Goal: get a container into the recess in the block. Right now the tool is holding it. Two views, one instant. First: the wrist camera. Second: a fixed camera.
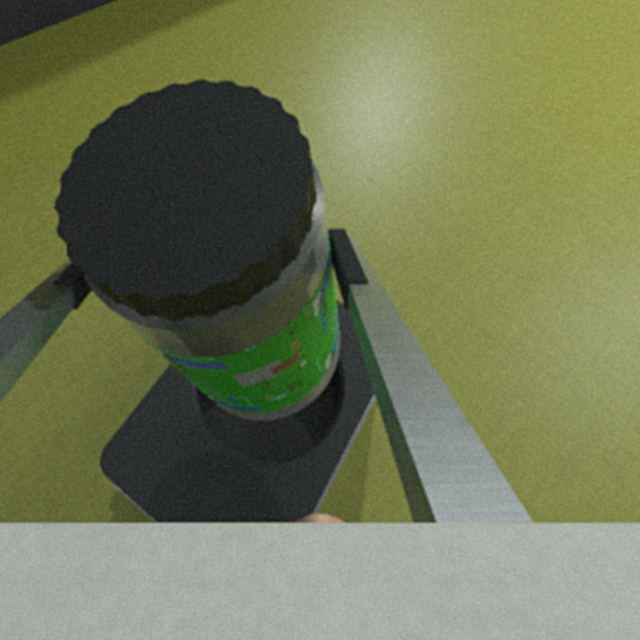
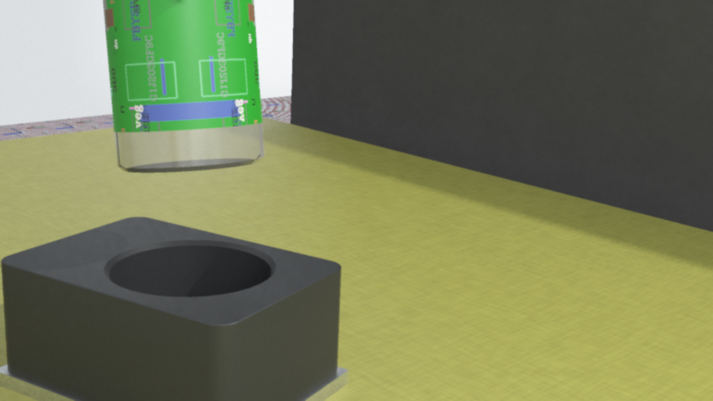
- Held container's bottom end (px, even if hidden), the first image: x=265, y=339
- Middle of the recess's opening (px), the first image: x=268, y=377
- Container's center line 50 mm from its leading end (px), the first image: x=242, y=293
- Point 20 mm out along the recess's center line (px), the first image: x=267, y=362
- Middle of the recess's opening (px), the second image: x=191, y=266
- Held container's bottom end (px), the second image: x=192, y=165
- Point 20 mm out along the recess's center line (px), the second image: x=191, y=221
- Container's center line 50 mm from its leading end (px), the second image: x=182, y=44
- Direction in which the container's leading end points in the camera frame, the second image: [0.05, 0.99, 0.13]
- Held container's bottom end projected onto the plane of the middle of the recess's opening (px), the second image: x=192, y=265
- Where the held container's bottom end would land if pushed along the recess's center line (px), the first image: x=266, y=376
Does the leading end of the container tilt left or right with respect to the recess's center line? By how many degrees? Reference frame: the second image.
Right, 4 deg
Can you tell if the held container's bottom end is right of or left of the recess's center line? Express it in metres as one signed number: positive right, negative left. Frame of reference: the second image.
0.001
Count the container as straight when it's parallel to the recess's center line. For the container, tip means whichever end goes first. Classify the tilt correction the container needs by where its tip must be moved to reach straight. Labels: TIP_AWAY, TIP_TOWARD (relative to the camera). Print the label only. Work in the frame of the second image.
TIP_AWAY
